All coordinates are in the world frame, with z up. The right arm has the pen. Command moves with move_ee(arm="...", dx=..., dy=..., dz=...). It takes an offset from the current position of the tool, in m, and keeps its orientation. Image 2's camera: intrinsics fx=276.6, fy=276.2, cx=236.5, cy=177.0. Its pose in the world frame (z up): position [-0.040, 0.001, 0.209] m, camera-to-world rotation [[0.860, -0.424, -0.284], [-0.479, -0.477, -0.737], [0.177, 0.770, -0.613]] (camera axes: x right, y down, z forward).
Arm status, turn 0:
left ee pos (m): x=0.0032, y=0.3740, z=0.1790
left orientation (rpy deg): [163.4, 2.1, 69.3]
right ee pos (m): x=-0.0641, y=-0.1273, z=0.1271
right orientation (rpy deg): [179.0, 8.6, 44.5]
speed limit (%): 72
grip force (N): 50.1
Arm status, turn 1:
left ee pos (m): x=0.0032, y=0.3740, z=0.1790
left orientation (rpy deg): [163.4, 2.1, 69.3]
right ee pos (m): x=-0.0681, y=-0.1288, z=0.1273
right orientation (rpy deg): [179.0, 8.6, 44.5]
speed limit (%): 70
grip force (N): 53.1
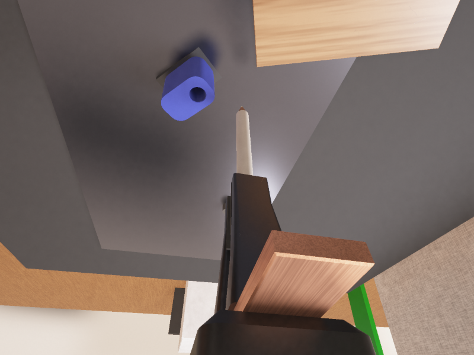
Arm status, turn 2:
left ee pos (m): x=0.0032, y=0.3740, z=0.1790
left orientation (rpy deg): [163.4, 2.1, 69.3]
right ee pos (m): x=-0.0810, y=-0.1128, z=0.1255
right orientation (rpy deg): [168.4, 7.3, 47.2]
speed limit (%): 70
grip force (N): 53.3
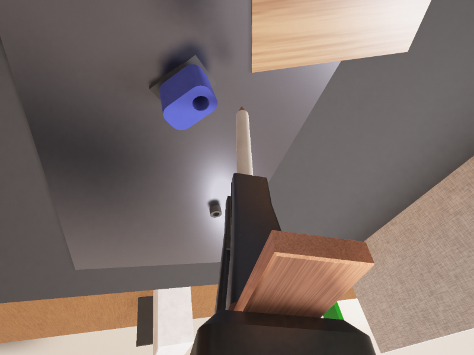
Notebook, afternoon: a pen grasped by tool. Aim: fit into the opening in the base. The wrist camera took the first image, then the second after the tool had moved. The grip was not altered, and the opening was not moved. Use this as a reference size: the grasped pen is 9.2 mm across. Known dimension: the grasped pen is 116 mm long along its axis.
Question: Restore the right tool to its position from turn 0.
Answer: move_ee(arm="right", dx=0.0169, dy=-0.0145, dz=0.0016)
